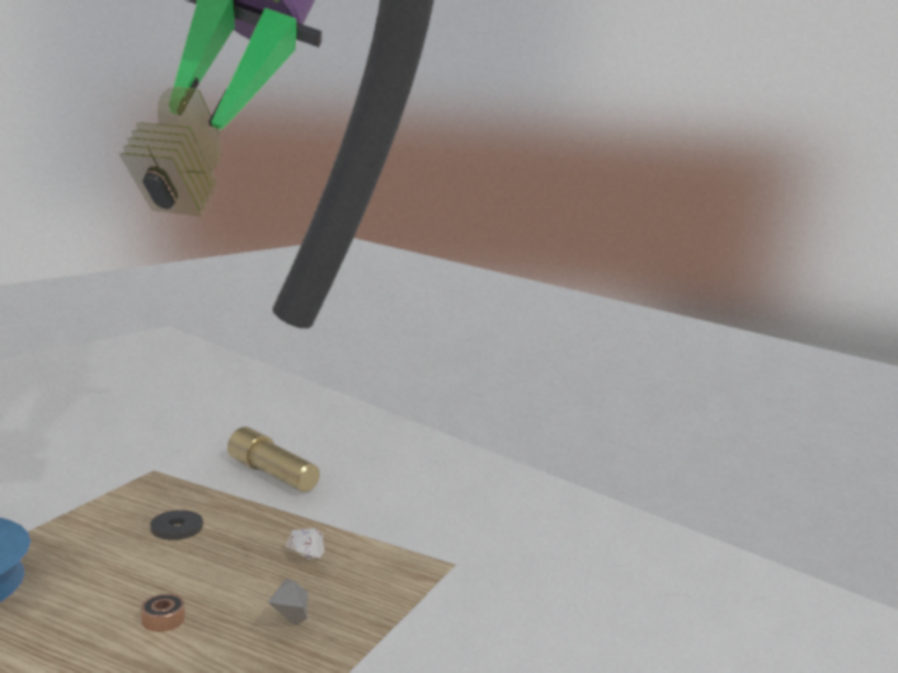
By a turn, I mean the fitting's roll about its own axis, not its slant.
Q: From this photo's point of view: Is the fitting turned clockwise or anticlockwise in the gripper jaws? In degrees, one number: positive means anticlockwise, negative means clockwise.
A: 17
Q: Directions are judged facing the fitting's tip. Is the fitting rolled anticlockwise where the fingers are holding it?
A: Yes
